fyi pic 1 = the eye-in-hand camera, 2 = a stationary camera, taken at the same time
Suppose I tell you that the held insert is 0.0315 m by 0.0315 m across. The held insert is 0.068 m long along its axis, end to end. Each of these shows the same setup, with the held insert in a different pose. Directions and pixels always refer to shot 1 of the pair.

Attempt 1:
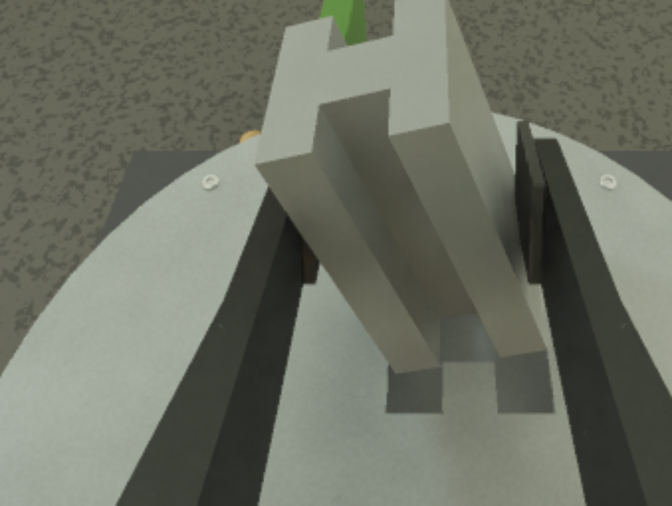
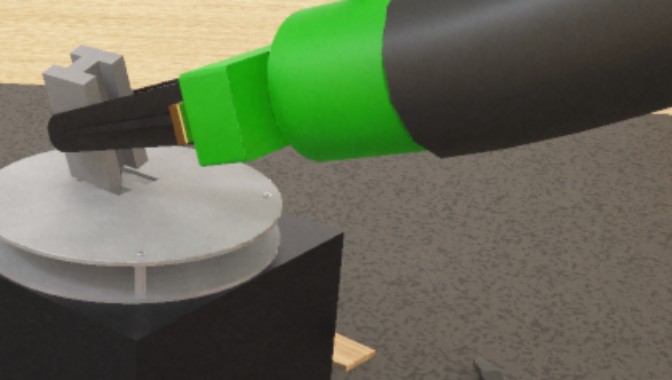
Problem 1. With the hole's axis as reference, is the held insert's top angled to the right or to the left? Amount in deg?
17 deg left
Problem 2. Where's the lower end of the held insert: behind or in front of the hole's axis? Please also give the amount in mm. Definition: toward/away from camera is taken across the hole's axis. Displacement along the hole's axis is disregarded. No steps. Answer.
6 mm behind
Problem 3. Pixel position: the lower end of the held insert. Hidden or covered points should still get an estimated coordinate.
(466, 285)
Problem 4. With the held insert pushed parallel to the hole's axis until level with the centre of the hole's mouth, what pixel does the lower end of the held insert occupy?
(465, 298)

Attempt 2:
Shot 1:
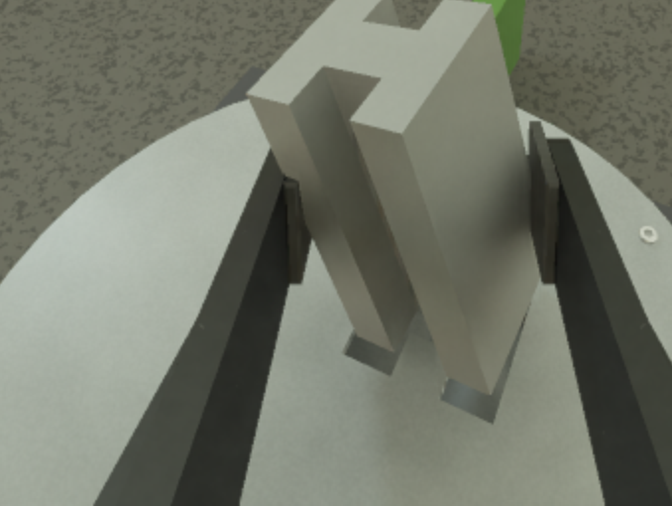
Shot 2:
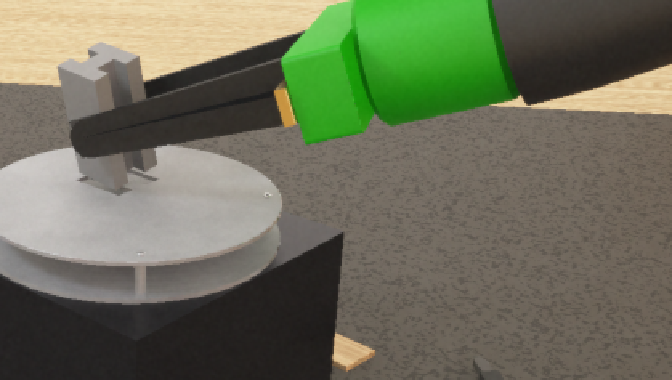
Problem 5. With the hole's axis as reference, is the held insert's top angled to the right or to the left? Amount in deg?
14 deg left
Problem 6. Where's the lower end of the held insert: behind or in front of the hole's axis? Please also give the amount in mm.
1 mm behind
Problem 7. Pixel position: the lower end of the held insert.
(455, 294)
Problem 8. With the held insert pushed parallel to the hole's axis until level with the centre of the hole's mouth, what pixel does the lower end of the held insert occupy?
(454, 309)
